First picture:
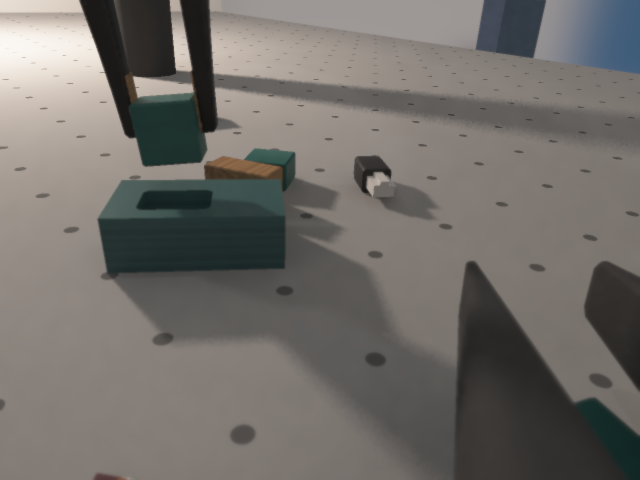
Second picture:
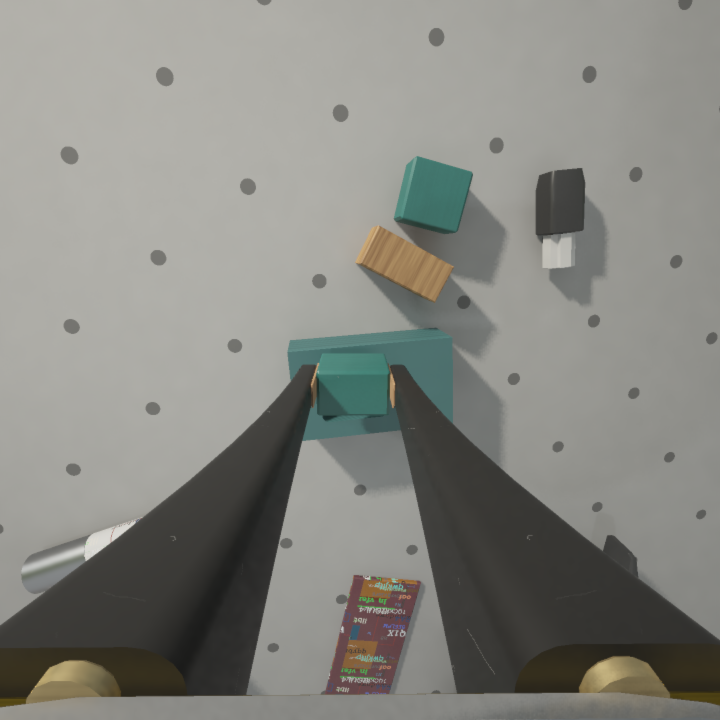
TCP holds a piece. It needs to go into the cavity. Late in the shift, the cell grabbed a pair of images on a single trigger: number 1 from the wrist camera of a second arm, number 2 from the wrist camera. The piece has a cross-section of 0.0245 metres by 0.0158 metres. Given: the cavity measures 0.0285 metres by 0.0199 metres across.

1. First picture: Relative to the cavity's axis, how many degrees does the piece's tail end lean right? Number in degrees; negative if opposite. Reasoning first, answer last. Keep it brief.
Leading end at (176,159)
20 mm back along its center line: (166,111)
If it were straight, that would be at (171,111)
The difference has a component of 5.2 px left
At about 2.58 px/mm, that's 5.2 / 2.58 = 2.0 mm
Its tail end leans asin(2.0 / 20) = 6° that way, so its leading end points right
Answer: -6
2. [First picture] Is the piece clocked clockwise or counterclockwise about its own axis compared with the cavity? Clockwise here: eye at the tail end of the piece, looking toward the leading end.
Clockwise
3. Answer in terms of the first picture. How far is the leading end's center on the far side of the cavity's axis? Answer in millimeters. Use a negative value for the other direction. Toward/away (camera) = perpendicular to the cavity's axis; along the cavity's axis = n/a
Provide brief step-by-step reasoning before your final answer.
The first picture: leading end at (176,159), cavity at (175,199)
The second picture: leading end at (353,372), cavity at (354,397)
Let g be the gap along the axis, d the offset away from the first picture's camera, and s the offset to the right in the first picture
s ≈ 1.7 mm
In the first picture it looks 16.8 mm out along the axis: 0.92 g + 0.38 d = 16.8
In the second picture it looks -9.5 mm out along the axis: 0.35 g - 0.93 d + 0.05 s = -9.5
Solving: g = 12.1 mm, d = 14.9 mm
Answer: 14.9
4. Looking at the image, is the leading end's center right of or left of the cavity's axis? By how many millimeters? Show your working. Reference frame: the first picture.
Leading end at (176,159), cavity at (175,199)
Gap along the axis ≈ 12.0 mm
Pushed straight in, it lands at (178,186)
Its miss has a component of 4.3 px right
Scale that way ≈ 2.48 px/mm
Offset = 4.3 / 2.48 = 1.7 mm
Answer: 1.7 mm right
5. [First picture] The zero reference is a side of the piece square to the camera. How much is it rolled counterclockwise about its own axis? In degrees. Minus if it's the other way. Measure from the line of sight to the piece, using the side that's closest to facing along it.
-15
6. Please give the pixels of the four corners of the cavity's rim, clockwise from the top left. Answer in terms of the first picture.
(144,190), (213,190), (210,209), (134,210)
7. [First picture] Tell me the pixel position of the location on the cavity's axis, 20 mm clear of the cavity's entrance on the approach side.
(171,151)
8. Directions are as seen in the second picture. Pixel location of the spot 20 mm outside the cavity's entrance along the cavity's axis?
(359,415)
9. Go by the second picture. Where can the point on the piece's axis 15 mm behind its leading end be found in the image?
(353,384)
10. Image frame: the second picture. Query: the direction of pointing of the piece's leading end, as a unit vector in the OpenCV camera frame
[-0.01, -0.26, 0.97]
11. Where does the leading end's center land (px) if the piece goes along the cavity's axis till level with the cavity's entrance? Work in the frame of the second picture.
(350,364)
